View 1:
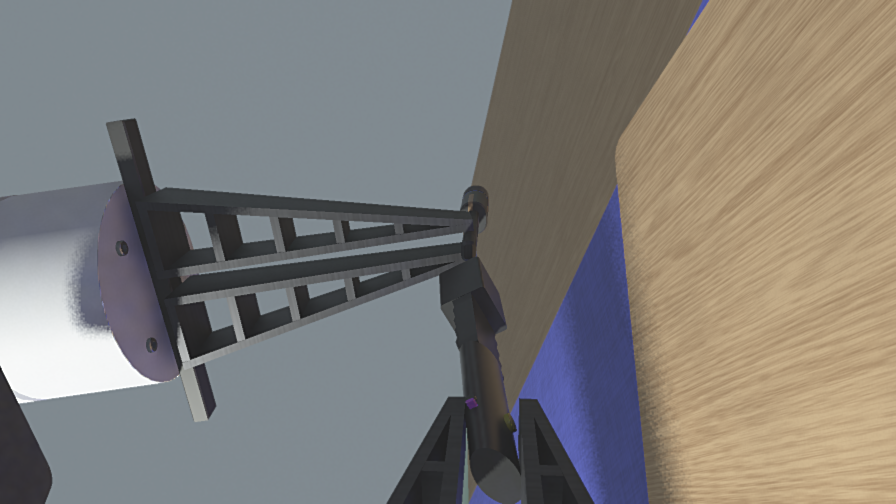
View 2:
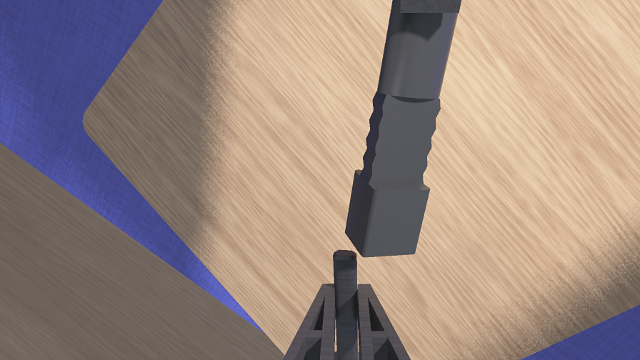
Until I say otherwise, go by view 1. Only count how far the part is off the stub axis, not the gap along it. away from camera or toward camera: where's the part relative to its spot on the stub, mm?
away from camera, 9.8 mm
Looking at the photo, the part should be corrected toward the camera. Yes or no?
Yes
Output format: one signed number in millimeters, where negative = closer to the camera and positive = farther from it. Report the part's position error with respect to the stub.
9.8
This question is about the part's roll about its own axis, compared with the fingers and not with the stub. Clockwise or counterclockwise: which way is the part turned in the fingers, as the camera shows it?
counterclockwise
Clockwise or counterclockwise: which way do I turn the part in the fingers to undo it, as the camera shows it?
clockwise
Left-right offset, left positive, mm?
-1.7 mm
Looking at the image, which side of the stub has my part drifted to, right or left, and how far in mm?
Right, 1.7 mm
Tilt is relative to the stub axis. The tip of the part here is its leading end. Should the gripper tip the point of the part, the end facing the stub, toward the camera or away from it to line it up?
Away from it
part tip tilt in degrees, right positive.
-7.5
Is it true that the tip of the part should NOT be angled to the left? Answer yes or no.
yes
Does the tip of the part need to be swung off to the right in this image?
Yes.
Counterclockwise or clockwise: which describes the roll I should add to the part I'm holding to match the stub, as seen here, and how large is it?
Clockwise, 26.6°.
